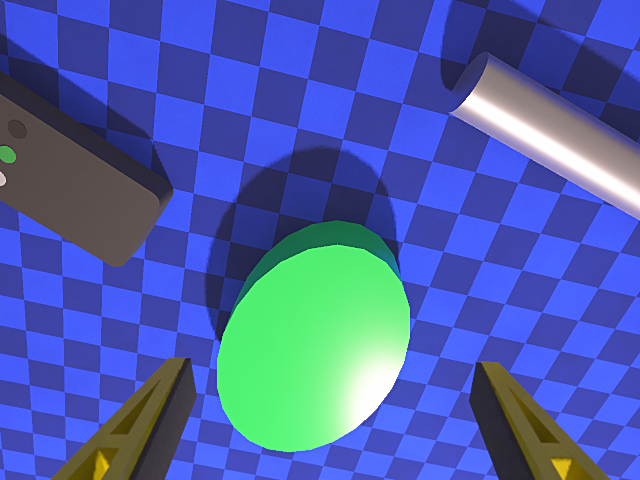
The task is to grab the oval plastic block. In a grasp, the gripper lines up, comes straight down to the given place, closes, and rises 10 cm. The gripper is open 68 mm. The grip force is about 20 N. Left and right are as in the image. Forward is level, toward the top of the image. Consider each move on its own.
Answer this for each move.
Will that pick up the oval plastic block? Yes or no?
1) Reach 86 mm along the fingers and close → No
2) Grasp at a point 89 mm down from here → No
